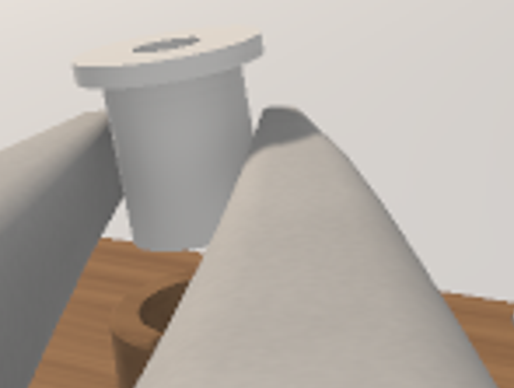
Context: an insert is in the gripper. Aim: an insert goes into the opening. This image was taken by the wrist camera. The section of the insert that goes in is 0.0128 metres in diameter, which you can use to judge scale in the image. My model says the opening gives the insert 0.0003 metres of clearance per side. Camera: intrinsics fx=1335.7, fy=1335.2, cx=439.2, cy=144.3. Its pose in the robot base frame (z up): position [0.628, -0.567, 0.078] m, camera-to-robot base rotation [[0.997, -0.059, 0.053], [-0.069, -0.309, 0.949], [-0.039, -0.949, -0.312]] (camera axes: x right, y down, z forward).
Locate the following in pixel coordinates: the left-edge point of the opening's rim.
(138, 312)

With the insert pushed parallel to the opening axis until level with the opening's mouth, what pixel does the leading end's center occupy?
(209, 303)

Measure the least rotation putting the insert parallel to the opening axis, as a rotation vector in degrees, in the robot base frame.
[4, 5, 0]

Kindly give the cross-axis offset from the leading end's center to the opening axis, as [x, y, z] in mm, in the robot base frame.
[0.0, -0.2, 0.0]

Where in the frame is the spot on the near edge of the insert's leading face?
(202, 247)

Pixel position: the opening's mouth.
(208, 304)

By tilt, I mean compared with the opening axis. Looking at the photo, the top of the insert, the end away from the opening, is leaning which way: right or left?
left

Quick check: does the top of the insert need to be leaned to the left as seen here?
No.

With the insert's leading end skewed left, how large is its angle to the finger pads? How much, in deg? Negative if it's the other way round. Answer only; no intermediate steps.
-6

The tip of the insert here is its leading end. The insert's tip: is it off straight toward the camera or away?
Toward, by 5°.

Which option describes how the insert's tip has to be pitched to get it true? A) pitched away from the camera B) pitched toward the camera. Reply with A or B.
A

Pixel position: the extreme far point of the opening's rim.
(206, 277)

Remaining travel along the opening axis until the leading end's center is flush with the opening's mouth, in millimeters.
7.8 mm

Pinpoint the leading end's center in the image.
(201, 228)

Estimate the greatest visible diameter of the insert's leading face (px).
137

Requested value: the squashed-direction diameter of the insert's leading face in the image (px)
37

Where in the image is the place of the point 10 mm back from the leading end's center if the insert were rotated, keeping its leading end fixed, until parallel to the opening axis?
(190, 127)

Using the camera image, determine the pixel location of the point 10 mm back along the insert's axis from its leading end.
(182, 126)

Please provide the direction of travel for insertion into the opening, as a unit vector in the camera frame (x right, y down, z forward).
[0.04, 0.95, 0.31]
